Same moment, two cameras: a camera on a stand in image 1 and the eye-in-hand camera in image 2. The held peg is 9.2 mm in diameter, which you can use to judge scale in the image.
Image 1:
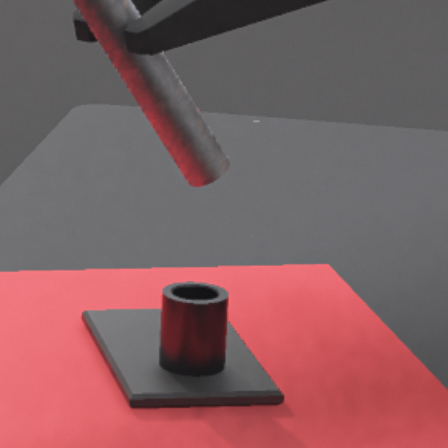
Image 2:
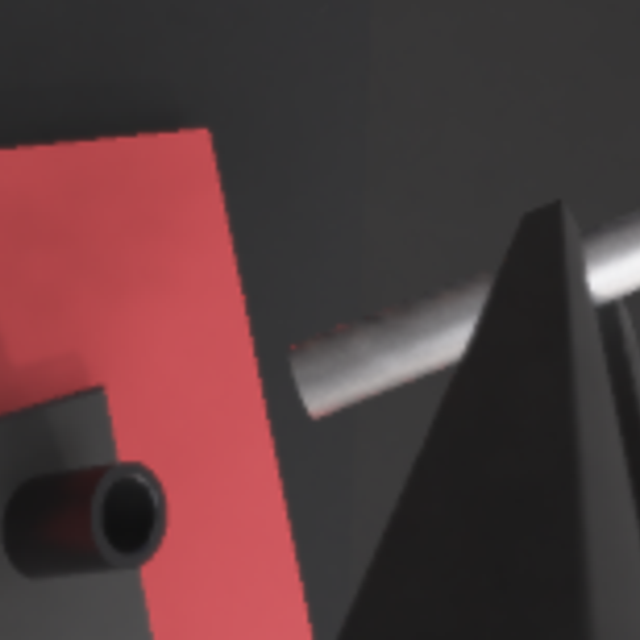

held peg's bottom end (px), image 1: (208, 171)
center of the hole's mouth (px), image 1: (195, 292)
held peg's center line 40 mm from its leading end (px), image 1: (110, 14)
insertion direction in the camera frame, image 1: [0.01, 0.96, 0.28]
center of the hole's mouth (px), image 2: (130, 514)
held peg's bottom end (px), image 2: (301, 383)
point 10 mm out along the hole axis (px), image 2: (189, 506)
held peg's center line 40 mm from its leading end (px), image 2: (602, 263)
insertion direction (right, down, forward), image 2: [-0.87, 0.24, 0.43]
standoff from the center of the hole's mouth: 29.8 mm
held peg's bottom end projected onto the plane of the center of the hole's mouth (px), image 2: (122, 414)
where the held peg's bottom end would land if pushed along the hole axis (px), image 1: (201, 313)
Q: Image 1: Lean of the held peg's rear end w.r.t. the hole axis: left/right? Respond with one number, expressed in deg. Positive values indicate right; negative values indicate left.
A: -29
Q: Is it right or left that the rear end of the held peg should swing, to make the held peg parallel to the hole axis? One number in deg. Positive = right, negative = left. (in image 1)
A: 29
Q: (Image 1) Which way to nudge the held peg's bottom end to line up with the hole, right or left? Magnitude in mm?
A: left, 1.4 mm
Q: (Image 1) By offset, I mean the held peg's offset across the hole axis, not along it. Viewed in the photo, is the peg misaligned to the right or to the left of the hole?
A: Right
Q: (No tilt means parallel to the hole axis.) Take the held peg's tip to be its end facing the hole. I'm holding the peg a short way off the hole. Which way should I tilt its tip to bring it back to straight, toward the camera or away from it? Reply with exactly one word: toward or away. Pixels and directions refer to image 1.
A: toward
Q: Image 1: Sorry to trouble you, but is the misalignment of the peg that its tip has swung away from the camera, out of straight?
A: Yes
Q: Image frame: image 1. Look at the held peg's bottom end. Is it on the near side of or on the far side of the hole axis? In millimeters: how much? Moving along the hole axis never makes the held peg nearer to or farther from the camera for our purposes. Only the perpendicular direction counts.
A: near side, 12.6 mm
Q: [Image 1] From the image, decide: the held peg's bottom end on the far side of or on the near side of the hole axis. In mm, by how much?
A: near side, 12.6 mm
